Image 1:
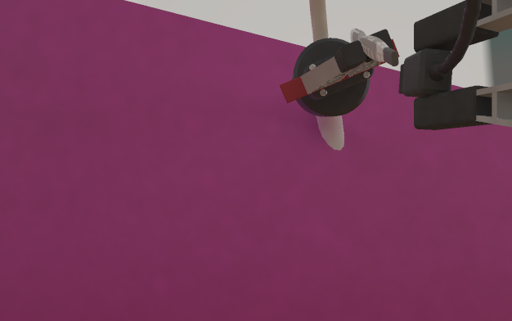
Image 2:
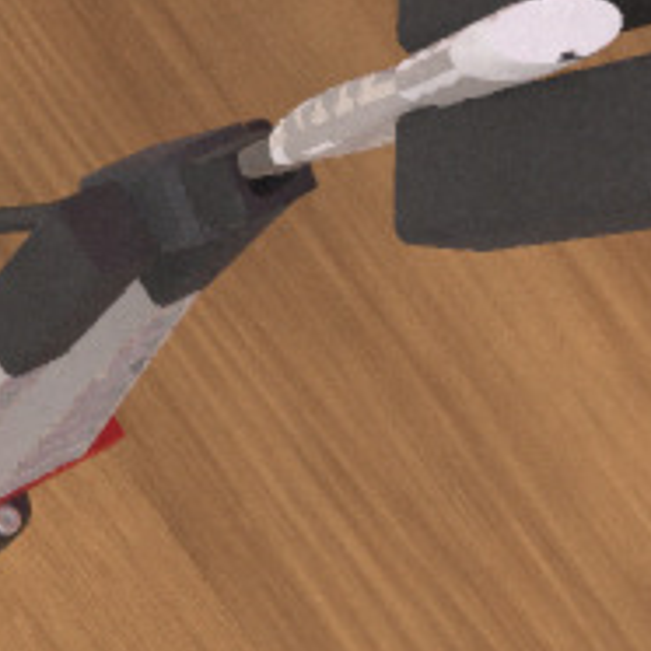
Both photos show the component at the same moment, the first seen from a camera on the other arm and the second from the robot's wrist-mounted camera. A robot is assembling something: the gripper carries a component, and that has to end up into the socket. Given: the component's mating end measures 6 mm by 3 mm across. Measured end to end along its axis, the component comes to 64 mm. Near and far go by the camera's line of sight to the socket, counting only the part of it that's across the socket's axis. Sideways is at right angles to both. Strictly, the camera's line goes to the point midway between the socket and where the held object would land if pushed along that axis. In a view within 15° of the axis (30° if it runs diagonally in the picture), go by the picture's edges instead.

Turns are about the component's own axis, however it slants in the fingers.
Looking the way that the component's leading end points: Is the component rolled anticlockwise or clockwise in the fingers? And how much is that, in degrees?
12.3 deg anticlockwise
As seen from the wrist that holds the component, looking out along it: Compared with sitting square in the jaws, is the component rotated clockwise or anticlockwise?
anticlockwise
